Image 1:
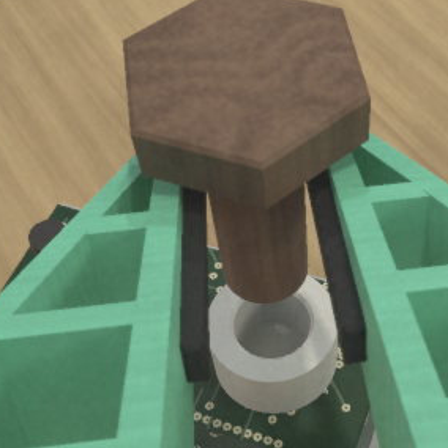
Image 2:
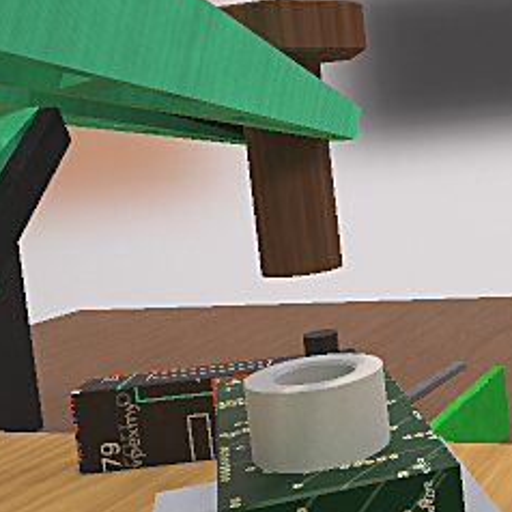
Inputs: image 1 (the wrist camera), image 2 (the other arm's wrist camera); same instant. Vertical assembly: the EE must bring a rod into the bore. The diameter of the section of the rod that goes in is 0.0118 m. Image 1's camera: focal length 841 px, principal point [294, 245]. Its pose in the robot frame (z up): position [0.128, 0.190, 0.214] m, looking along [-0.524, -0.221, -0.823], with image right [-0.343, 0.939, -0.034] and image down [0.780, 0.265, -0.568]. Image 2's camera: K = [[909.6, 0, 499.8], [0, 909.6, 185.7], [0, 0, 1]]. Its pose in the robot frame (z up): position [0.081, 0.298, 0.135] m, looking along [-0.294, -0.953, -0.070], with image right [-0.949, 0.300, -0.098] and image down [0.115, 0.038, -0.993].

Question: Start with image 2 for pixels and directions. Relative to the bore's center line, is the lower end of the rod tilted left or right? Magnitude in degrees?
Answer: 0°

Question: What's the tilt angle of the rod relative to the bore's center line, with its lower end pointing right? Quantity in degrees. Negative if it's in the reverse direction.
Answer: 0
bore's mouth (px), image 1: [271, 321]
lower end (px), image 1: [265, 267]
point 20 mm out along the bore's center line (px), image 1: [263, 248]
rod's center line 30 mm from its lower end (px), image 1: [248, 118]
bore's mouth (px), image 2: [314, 371]
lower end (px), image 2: [302, 270]
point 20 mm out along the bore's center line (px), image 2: [298, 239]
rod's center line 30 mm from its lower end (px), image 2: [279, 66]
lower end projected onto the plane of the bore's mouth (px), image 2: [314, 371]
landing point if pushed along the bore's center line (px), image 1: [271, 321]
